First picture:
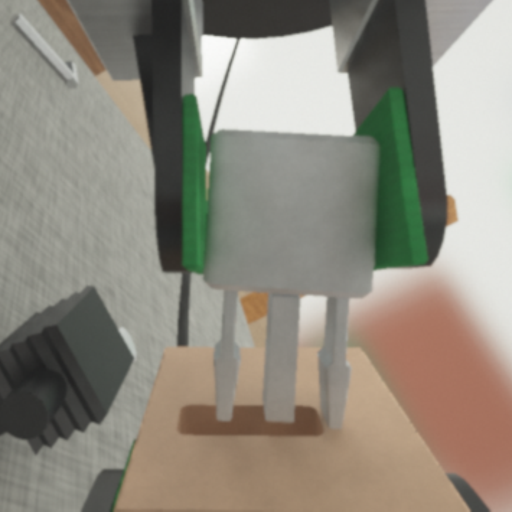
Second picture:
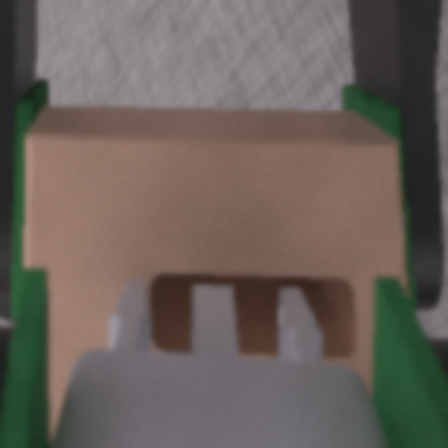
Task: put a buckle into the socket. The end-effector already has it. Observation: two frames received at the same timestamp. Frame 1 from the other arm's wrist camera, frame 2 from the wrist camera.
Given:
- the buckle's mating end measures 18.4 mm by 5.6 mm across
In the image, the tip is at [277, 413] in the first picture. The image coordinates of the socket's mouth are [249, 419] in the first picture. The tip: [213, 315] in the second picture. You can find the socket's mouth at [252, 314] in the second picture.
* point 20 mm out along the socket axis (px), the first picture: [248, 276]
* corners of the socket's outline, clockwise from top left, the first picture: [181, 404], [315, 405], [326, 436], [175, 435]
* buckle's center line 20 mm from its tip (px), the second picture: [218, 431]
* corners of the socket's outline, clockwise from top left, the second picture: [149, 272], [354, 278], [359, 359], [150, 351]
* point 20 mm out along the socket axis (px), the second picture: [286, 418]
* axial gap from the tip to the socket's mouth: 0.11 cm
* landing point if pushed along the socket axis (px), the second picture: [212, 311]
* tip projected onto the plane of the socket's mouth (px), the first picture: [277, 420]
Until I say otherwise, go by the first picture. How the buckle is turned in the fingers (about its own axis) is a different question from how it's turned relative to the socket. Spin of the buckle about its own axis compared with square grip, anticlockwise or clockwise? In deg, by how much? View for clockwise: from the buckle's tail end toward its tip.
anticlockwise, 0.1°
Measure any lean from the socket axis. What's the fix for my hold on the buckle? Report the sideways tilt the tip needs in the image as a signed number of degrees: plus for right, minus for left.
3.5°
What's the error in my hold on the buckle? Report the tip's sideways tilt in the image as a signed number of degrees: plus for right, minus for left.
-3.5°
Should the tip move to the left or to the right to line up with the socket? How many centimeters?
left, 0.38 cm
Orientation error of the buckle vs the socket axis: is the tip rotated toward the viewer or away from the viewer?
toward
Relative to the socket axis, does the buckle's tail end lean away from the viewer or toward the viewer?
away
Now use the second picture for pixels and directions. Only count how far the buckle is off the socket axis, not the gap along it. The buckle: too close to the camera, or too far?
Too close
